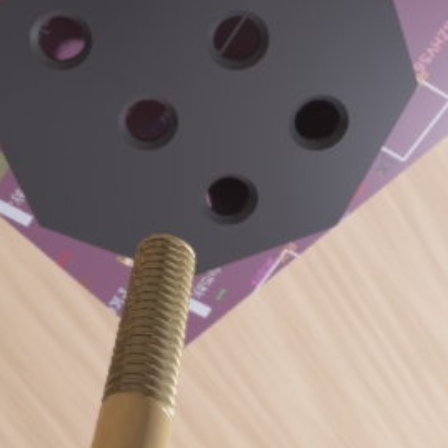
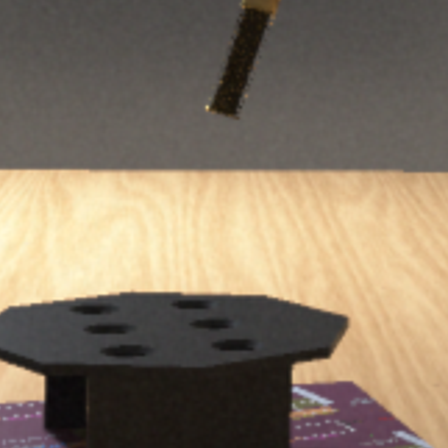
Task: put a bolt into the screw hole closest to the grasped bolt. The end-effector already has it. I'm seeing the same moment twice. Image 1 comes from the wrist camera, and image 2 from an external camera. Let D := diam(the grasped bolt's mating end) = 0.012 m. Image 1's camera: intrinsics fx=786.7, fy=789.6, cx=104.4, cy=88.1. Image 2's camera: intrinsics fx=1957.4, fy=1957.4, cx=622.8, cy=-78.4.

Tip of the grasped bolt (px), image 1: [165, 255]
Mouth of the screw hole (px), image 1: [148, 123]
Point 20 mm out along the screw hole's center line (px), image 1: [152, 153]
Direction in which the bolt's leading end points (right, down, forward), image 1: [0.20, -0.53, 0.82]
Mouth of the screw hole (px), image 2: [215, 323]
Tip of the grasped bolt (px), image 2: [222, 115]
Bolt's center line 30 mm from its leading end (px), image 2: [252, 27]
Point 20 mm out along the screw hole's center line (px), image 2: [217, 262]
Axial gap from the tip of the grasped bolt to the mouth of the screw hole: 67.8 mm
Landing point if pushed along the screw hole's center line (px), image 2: [215, 323]
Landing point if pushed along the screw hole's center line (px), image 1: [148, 123]
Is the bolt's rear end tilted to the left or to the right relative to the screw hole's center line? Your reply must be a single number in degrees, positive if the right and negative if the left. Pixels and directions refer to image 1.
-13
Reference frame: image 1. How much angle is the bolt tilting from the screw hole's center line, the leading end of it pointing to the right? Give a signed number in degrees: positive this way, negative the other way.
13
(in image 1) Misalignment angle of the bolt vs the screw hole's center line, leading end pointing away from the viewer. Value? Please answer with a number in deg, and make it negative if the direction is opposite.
-11
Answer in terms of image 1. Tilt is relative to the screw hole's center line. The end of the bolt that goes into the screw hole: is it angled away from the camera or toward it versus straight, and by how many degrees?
Toward the camera, 11°
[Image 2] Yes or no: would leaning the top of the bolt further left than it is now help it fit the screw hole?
yes
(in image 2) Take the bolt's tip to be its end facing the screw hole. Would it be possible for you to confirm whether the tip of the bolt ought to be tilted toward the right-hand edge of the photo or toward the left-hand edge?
It ought to be tilted toward the right-hand edge.
